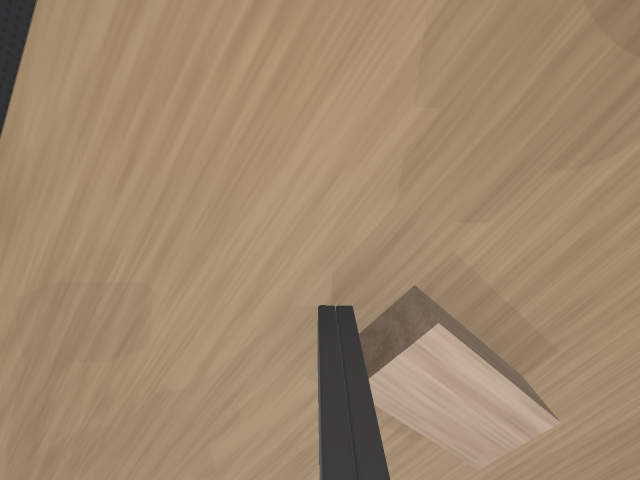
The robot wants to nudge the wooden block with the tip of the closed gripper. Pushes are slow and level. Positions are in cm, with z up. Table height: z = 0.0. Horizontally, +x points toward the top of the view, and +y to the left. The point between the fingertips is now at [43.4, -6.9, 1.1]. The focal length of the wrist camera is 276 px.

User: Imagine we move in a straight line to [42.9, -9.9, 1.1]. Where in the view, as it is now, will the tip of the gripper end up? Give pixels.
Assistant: [404, 329]

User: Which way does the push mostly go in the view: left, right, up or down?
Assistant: right

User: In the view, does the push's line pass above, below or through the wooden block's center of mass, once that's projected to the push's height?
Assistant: Above it

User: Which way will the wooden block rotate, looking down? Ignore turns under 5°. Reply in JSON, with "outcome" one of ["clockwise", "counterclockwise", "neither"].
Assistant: {"outcome": "clockwise"}
